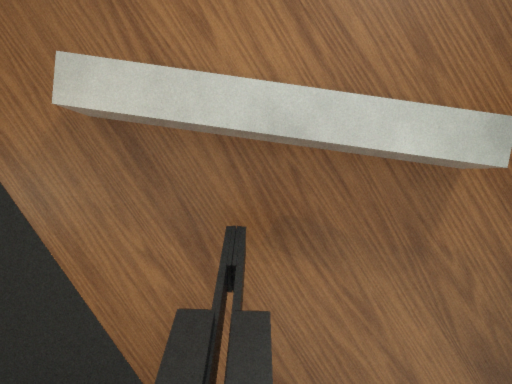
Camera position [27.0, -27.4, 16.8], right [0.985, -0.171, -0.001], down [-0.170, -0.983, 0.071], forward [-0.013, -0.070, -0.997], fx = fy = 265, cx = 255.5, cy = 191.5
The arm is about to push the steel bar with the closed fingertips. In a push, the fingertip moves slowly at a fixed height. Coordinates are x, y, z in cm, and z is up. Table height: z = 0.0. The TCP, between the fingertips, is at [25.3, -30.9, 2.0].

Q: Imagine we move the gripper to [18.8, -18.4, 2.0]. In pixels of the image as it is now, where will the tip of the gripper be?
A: [77, 33]

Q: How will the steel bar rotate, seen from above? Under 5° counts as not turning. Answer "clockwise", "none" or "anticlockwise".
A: clockwise
